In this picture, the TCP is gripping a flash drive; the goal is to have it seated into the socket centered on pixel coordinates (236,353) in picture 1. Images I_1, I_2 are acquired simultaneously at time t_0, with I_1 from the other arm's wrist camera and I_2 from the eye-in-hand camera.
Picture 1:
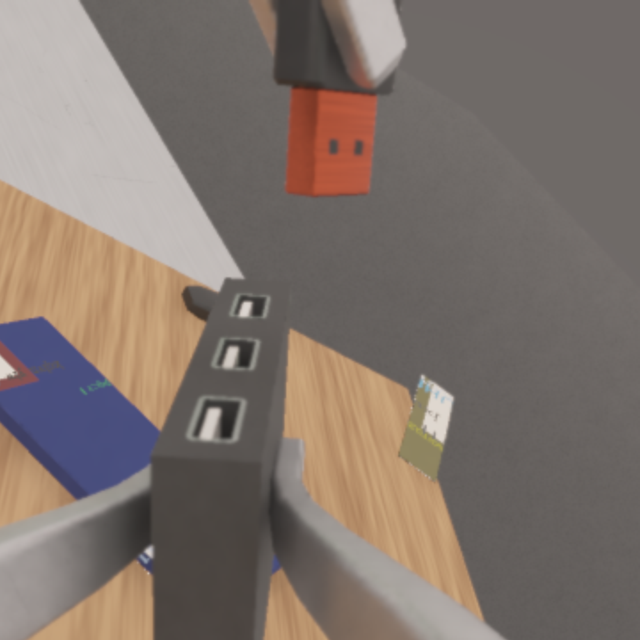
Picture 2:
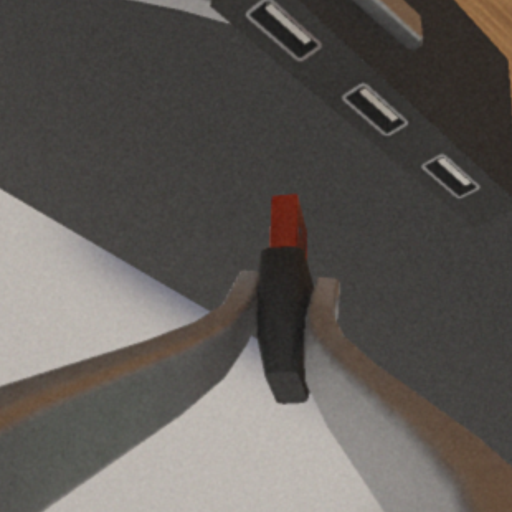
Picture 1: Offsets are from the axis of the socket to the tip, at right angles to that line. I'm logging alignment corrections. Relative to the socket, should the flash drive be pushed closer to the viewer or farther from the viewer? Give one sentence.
It should be pushed farther from the viewer.
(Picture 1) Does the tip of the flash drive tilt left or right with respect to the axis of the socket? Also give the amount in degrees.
0.2° left
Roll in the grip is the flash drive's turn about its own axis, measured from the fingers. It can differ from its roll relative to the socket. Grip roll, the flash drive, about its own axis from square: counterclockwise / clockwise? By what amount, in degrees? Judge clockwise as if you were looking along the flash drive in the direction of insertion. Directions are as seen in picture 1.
7.7° counterclockwise
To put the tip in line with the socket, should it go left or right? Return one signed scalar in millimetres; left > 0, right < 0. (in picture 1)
11.2
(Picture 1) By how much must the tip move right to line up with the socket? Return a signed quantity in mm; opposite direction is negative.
-11.2
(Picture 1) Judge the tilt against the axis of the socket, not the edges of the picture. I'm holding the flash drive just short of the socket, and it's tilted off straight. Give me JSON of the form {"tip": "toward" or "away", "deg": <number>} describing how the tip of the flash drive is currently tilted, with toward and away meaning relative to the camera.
{"tip": "toward", "deg": 4.9}
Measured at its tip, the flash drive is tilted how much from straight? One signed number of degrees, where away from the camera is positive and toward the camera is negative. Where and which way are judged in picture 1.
-4.9°
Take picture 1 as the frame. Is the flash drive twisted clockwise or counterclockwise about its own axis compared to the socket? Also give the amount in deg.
36.2° clockwise
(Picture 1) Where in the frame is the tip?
(328, 193)
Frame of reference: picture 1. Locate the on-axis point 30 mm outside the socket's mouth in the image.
(243, 134)
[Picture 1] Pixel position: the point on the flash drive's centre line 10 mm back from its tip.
(334, 108)
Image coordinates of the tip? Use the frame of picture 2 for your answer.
(290, 214)
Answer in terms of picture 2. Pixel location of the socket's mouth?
(375, 110)
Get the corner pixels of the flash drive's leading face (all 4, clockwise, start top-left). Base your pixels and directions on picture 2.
(271, 194), (297, 192), (307, 232), (283, 234)
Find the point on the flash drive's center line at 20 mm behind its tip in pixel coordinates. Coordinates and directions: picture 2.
(288, 314)
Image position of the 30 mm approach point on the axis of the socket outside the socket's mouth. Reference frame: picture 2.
(371, 235)
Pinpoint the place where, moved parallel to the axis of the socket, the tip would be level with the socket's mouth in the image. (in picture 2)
(300, 112)
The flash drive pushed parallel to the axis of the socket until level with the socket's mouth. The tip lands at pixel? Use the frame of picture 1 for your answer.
(315, 380)
